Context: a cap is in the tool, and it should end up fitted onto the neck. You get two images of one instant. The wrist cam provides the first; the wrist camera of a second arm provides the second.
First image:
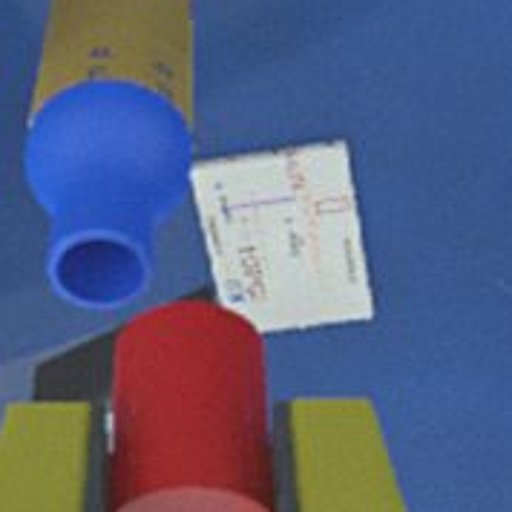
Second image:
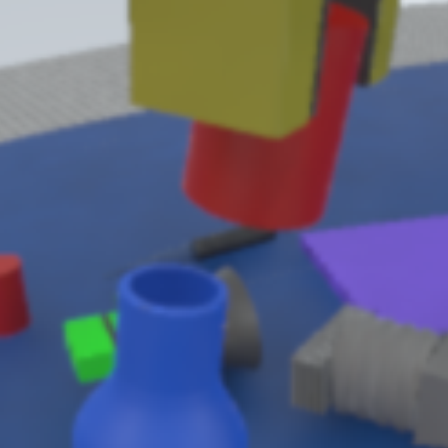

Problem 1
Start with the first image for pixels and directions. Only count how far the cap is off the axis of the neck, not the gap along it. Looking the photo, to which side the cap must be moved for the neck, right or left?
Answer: Left

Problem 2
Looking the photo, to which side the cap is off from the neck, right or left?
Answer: Right

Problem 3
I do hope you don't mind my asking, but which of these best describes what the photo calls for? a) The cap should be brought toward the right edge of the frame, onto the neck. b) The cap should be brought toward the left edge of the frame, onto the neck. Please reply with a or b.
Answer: b

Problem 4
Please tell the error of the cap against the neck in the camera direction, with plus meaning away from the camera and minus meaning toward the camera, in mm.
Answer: +3.7 mm

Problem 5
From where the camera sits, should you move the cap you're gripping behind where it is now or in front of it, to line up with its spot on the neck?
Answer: In front

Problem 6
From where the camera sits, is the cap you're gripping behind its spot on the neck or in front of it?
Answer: Behind

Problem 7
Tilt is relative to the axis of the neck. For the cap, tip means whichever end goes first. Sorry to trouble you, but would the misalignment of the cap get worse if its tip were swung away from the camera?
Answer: No
